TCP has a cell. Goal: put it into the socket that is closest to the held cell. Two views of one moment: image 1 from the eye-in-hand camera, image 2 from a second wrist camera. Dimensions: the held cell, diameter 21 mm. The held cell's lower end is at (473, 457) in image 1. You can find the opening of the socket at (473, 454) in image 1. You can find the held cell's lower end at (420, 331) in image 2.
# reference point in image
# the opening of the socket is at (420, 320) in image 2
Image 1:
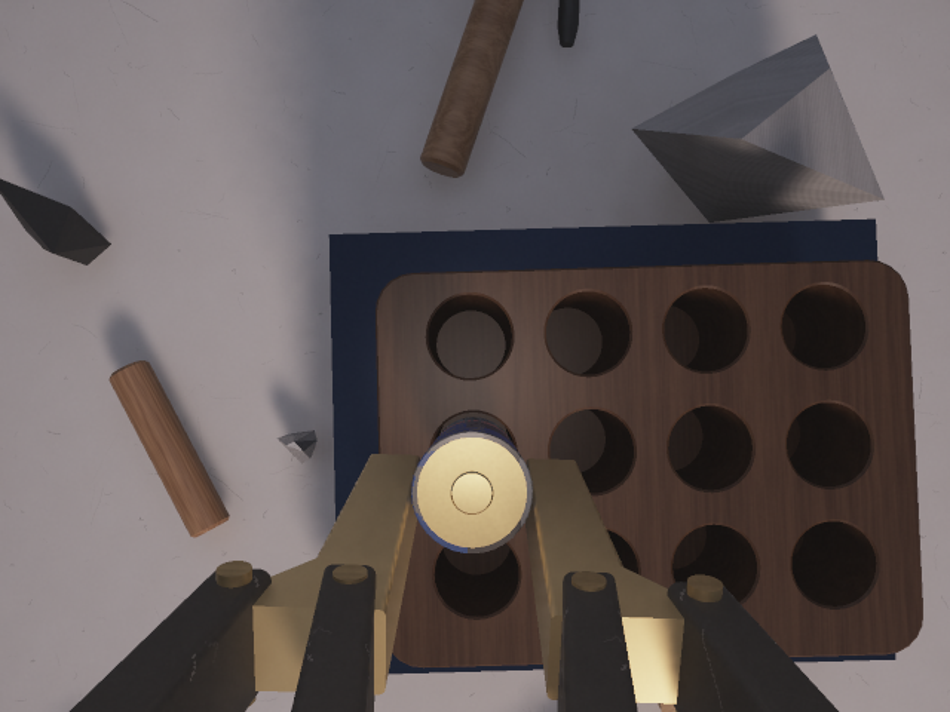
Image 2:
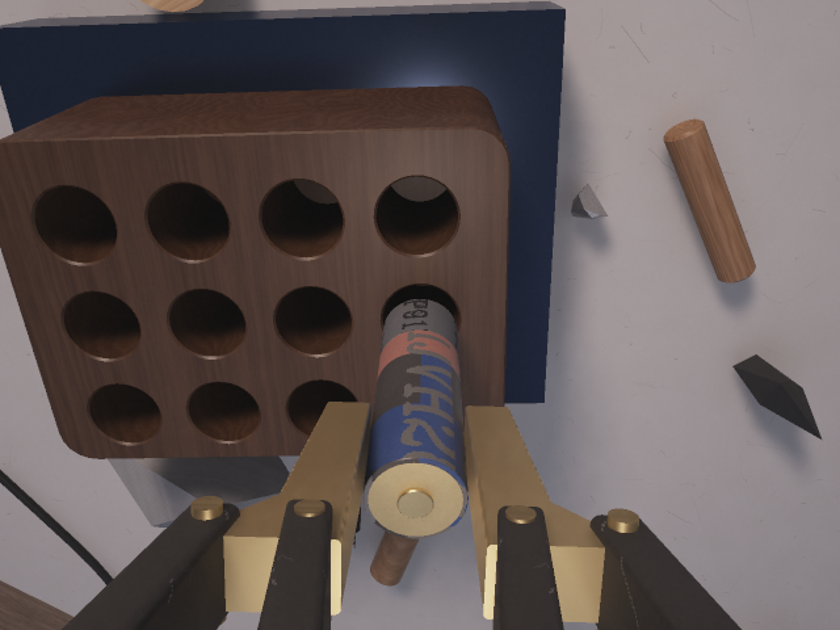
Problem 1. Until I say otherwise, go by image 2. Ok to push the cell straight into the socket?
Yes. It's lined up and straight, so guide it straight in.
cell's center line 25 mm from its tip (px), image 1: (473, 467)
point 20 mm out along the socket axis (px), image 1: (473, 461)
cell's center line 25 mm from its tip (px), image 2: (418, 378)
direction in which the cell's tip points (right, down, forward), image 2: [0.01, -0.46, 0.89]
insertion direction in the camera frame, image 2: [0.02, -0.46, 0.89]
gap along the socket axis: 7.3 mm
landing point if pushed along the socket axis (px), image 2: (420, 319)
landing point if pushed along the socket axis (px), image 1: (473, 455)
